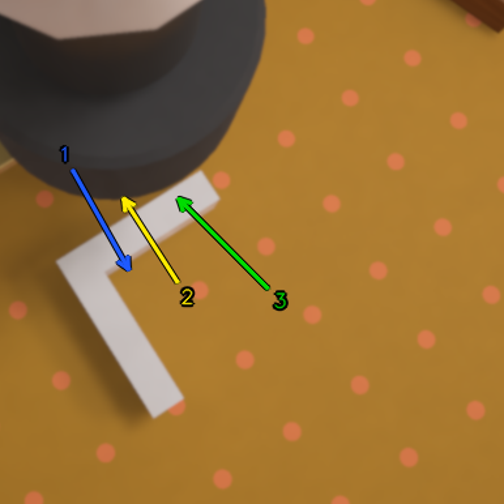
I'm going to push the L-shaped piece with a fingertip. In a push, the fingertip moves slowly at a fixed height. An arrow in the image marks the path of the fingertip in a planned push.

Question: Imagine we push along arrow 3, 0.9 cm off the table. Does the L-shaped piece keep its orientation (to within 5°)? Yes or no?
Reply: No
